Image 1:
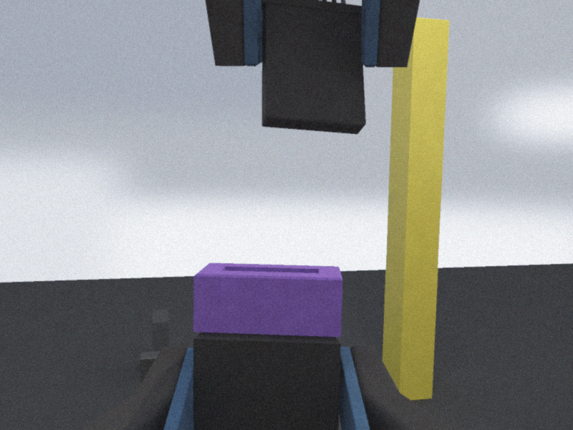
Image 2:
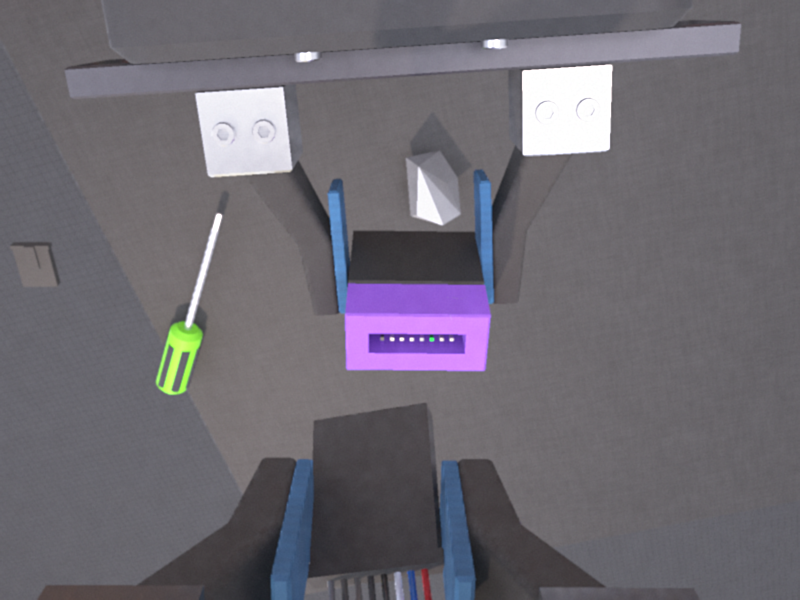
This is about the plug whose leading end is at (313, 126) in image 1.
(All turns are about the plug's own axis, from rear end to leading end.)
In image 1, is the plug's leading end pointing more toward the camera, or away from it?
Toward
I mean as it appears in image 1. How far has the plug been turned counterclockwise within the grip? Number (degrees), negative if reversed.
-15
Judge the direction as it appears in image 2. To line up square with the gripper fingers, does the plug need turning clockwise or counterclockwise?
Clockwise
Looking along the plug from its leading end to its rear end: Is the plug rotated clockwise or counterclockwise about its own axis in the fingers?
Clockwise
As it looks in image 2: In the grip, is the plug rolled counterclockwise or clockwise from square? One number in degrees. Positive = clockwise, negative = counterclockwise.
-15
